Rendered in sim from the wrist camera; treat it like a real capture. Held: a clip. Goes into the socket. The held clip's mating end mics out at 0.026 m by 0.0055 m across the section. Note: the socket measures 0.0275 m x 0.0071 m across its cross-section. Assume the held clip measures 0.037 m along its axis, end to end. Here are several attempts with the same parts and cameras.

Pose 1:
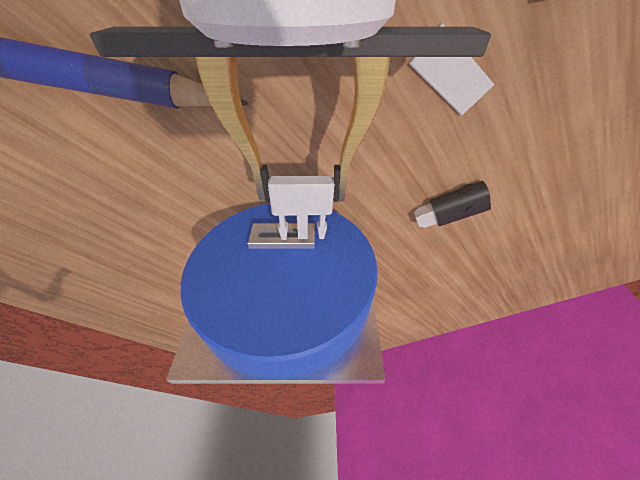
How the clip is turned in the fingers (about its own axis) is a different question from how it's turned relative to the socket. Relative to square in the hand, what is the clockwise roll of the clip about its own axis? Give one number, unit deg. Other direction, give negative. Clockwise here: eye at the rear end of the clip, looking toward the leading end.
-3.4
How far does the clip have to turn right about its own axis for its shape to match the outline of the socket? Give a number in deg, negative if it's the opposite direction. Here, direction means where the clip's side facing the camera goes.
-3.4
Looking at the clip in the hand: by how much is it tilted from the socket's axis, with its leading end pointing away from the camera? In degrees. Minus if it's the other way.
0.3
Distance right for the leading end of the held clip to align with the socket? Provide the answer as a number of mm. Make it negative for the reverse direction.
-11.3
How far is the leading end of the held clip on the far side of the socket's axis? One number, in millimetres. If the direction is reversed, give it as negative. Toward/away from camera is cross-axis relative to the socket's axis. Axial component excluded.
-6.1
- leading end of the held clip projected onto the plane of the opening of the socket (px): [303, 238]
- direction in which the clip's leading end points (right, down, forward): [-0.03, 0.68, 0.73]

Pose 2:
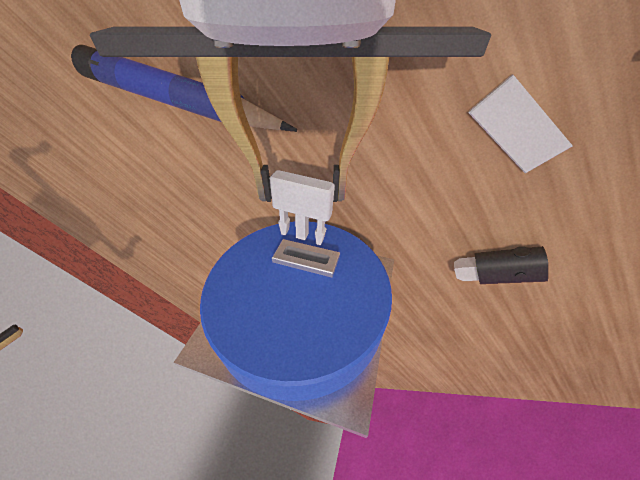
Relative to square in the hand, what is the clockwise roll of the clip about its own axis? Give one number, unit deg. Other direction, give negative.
18.9
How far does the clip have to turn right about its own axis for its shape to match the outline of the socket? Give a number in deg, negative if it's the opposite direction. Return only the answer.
1.3
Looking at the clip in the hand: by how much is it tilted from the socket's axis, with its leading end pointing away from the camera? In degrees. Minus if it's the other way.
0.7
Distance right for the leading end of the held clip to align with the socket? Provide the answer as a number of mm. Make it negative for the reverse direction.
1.5
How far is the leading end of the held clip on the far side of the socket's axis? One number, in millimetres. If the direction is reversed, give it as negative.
2.4
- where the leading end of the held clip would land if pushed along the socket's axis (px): [303, 251]
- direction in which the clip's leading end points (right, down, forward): [-0.04, 0.69, 0.72]

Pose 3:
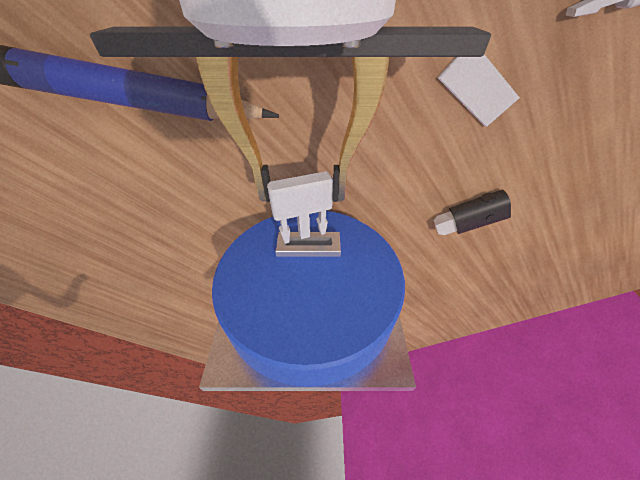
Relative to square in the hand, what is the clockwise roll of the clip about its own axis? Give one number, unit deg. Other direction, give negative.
-18.1
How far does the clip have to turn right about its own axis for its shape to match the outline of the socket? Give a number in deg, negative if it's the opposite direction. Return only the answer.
-18.1
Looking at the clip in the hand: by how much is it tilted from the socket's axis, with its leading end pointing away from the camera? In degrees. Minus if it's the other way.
2.2
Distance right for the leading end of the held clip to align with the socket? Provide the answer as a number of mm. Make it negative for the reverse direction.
2.4
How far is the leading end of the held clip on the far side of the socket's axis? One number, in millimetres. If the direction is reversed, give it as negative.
-1.8
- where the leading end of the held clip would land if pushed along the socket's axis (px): [304, 243]
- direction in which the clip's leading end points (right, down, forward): [0.00, 0.67, 0.75]

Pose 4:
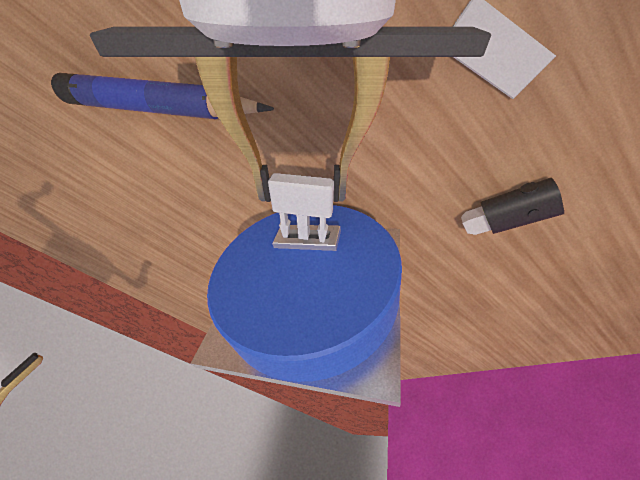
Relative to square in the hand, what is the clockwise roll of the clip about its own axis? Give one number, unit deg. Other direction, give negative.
10.0
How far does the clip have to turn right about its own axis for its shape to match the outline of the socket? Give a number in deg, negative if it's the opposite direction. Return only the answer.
-1.9
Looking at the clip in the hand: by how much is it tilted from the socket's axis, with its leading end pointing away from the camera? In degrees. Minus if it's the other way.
4.4
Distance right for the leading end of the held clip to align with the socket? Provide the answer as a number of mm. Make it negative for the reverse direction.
1.4
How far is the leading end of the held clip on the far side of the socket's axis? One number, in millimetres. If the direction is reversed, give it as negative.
-3.8
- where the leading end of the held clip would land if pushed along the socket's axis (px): [305, 239]
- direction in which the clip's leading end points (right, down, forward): [0.00, 0.69, 0.72]

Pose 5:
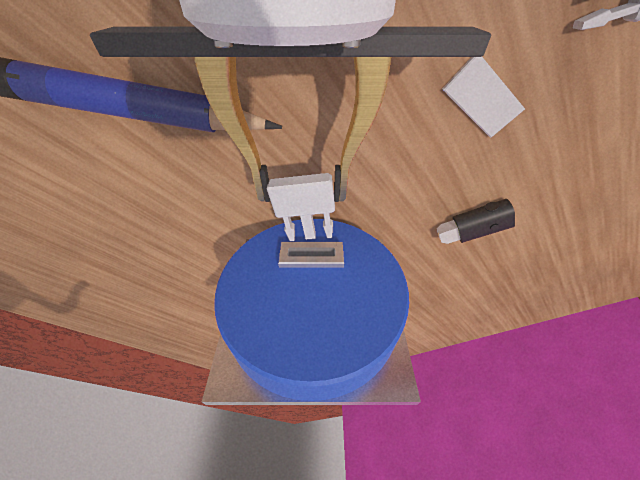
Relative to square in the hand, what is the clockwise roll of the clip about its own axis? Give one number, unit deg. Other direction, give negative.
0.0
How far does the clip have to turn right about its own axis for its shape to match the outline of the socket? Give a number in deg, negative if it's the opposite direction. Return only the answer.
0.0
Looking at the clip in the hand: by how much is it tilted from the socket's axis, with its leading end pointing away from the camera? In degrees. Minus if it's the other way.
0.0
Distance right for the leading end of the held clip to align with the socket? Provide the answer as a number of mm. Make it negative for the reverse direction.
0.1
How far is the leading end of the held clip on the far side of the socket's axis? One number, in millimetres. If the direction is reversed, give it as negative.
2.5
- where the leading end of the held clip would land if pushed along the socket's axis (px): [311, 248]
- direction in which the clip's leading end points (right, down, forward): [0.12, 0.68, 0.72]

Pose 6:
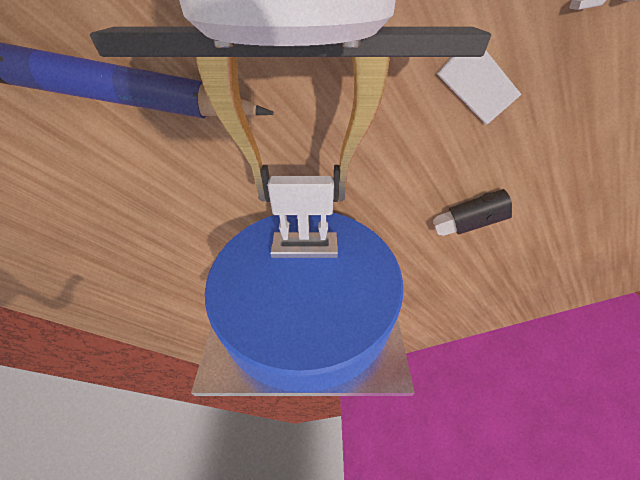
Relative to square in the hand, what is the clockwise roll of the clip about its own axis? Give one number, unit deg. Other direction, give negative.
0.0
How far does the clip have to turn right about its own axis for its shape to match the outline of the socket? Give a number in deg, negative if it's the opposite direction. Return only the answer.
0.0
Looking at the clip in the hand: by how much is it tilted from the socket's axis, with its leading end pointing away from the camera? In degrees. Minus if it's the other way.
0.0
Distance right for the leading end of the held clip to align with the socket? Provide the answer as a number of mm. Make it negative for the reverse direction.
0.0
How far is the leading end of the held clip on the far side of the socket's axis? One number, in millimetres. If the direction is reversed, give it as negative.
0.0
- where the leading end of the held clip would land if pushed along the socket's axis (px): [304, 242]
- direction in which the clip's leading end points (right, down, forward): [0.00, 0.69, 0.72]

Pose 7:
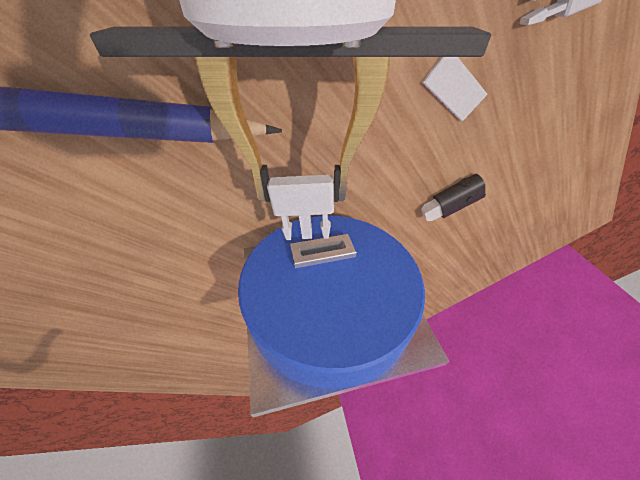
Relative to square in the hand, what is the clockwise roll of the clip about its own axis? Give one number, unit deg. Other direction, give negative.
0.0
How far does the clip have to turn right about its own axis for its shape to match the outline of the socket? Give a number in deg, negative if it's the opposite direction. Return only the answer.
13.3
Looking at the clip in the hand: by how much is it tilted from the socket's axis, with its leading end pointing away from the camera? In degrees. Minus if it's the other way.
0.9
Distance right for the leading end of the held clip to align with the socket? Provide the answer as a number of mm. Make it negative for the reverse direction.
8.7
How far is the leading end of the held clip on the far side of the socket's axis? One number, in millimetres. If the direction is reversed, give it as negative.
-2.1
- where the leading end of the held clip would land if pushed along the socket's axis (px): [308, 250]
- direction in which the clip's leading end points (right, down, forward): [0.06, 0.68, 0.73]

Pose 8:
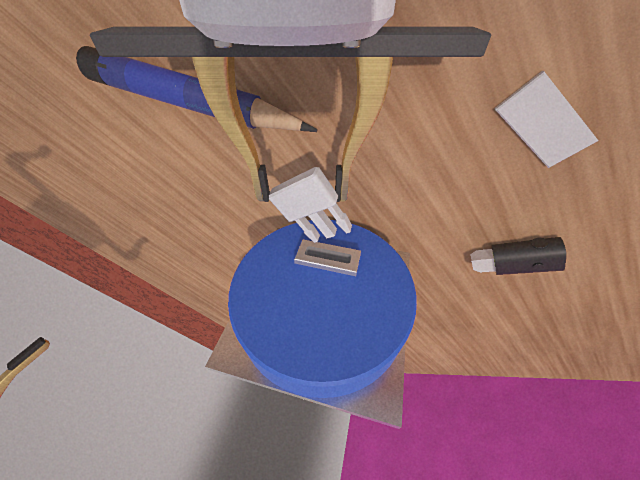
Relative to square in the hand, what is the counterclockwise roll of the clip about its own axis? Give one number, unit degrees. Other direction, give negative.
-16.6
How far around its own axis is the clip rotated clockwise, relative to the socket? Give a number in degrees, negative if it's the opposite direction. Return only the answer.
-1.3
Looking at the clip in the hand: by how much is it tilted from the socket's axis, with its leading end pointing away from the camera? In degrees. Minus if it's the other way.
-8.0
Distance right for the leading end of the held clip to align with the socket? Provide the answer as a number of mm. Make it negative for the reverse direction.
-2.1
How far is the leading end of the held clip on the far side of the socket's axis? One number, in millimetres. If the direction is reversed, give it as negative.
-0.2
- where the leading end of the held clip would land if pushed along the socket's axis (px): [331, 255]
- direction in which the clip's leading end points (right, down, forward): [0.55, 0.65, 0.52]
